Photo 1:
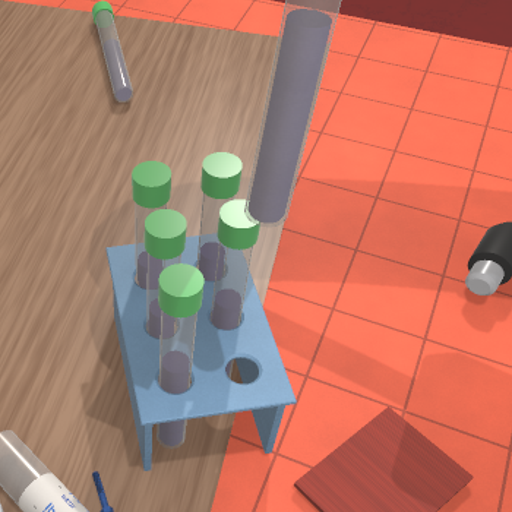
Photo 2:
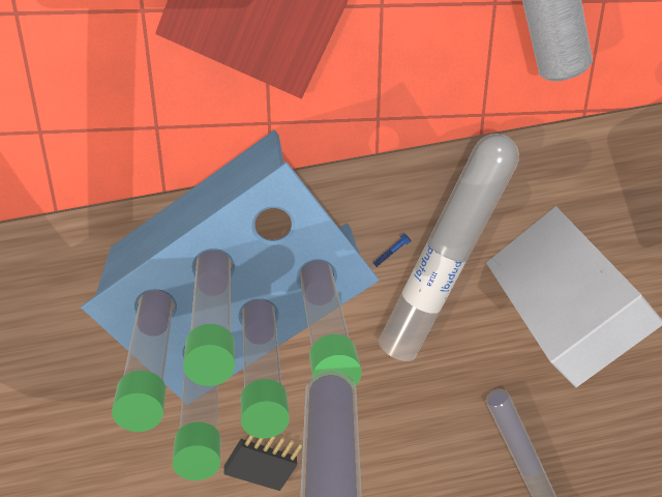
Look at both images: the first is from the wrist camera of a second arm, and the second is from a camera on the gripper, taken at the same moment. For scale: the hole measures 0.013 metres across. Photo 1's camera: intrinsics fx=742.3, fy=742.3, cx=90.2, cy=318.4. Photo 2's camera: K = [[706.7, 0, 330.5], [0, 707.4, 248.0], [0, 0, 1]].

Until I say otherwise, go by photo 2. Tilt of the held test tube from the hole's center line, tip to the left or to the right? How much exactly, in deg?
Right, 7°
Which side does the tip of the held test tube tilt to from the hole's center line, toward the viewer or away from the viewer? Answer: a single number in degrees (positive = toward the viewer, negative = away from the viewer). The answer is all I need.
-1
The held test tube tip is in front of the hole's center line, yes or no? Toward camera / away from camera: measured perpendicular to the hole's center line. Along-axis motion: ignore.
No
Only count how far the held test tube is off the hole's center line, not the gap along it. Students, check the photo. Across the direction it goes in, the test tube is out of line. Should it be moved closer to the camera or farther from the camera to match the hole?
Closer
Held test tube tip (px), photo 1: (265, 215)
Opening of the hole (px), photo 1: (242, 368)
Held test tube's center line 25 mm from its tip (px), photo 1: (282, 139)
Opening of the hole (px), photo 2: (273, 225)
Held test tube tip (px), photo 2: (331, 388)
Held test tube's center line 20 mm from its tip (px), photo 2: (331, 447)
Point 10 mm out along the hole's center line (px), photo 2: (275, 239)
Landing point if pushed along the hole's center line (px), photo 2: (299, 224)
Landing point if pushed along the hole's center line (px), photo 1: (234, 386)
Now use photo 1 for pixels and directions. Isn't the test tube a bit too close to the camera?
Yes
